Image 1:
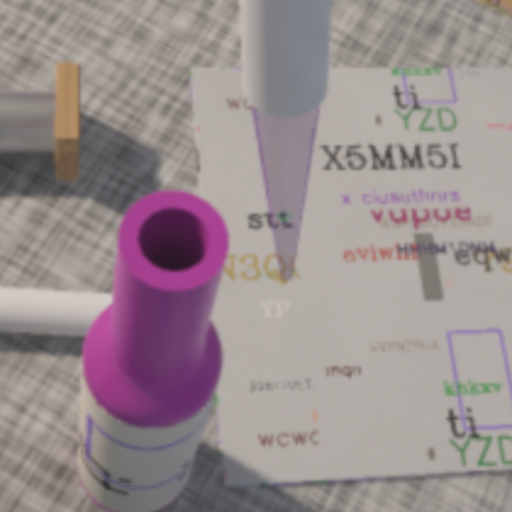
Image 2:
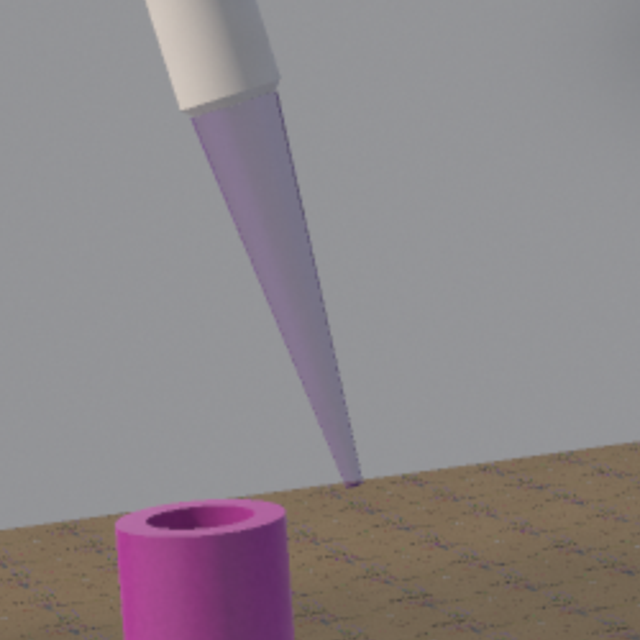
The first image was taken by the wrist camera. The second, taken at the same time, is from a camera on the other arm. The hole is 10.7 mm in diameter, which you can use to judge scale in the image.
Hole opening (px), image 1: [173, 239]
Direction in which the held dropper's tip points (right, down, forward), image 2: [0.30, 0.95, 0.11]

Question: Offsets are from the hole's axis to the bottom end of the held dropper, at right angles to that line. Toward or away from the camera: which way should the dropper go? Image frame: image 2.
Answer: Toward the camera

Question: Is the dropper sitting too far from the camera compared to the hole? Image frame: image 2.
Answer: Yes
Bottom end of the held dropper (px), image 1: [286, 276]
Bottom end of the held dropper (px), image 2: [354, 485]
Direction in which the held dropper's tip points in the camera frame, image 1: [0.01, 0.63, 0.78]
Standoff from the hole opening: 0.4 mm
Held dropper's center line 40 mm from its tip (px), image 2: [235, 108]

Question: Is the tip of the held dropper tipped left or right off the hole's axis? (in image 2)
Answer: Right

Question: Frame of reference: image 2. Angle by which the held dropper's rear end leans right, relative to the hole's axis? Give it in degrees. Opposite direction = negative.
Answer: -14
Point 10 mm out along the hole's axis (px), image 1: [179, 209]
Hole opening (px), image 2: [200, 517]
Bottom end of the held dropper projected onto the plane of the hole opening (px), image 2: [354, 488]
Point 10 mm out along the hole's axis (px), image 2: [193, 416]
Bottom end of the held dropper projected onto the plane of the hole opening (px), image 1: [286, 277]

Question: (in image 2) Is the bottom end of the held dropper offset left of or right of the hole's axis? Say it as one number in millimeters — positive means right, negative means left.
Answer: 15.5

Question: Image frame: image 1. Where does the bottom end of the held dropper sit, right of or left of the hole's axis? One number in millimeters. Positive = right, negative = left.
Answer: 17.7

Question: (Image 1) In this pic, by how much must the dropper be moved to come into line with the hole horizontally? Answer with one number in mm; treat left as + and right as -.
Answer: +17.7 mm
